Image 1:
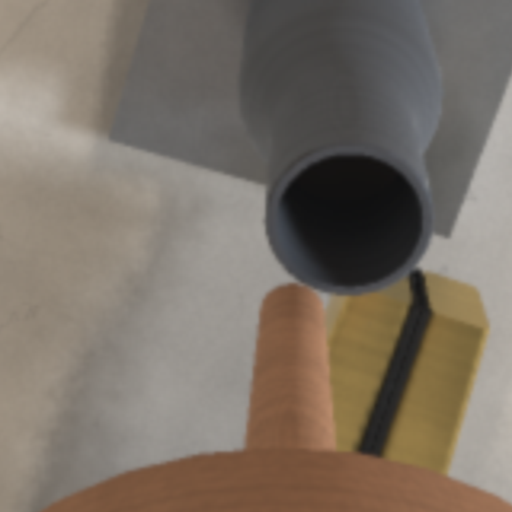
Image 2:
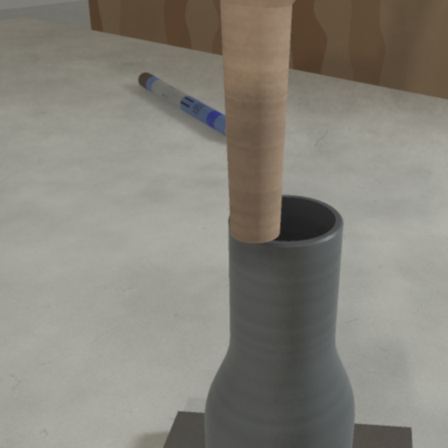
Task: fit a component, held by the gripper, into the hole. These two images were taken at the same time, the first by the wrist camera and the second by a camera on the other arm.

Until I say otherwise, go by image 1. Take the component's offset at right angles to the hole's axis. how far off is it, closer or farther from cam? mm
farther, 10.6 mm
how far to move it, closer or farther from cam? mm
closer, 10.6 mm
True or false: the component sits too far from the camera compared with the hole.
True
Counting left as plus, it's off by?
7.4 mm
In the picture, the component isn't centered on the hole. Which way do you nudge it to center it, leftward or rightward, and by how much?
Rightward, 7.4 mm
